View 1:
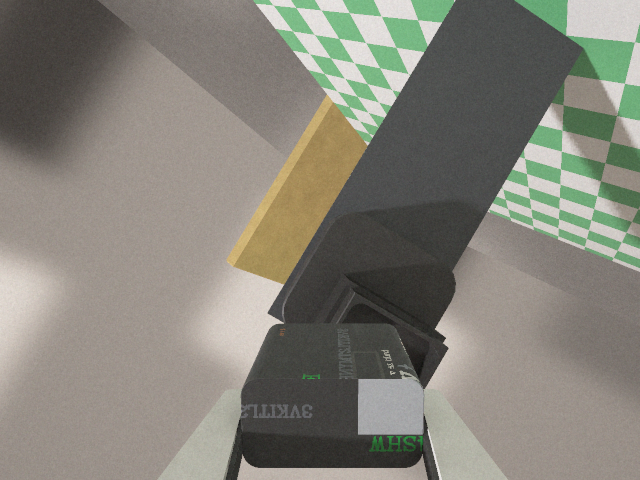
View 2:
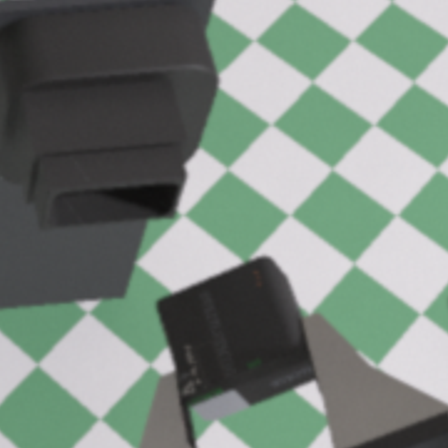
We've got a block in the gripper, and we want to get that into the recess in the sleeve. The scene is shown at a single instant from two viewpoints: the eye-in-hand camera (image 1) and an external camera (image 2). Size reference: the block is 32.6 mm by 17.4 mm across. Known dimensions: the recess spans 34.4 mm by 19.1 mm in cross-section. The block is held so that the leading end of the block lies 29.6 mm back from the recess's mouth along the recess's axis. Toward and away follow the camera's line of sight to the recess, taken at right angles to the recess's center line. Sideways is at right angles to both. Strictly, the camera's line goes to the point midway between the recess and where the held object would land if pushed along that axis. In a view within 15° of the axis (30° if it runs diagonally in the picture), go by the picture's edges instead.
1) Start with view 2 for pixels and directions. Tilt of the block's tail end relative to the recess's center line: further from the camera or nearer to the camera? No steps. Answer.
nearer
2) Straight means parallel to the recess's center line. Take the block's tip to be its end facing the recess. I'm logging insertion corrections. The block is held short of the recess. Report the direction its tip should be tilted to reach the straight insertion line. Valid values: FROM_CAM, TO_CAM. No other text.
TO_CAM
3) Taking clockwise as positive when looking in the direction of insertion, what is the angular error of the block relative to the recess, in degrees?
-31°
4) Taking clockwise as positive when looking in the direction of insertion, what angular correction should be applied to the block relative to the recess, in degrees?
31°
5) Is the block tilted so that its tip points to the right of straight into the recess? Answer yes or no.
no
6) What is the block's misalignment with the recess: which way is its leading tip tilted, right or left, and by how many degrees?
Left, 3 degrees
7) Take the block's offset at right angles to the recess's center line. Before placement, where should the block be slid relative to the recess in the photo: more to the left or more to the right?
It should be slid more to the left.
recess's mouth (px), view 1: [385, 349]
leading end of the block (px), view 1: [332, 356]
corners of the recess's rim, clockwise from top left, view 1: [356, 298], [443, 350], [414, 399], [326, 349]
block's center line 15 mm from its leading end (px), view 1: [332, 387]
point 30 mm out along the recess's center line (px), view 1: [411, 386]
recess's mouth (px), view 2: [113, 204]
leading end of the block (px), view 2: [221, 291]
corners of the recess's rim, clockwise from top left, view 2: [53, 192], [181, 181], [170, 216], [46, 227]
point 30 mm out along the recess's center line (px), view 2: [138, 307]
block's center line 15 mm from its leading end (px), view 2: [239, 342]
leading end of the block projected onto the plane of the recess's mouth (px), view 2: [193, 191]
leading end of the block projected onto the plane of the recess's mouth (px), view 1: [325, 326]
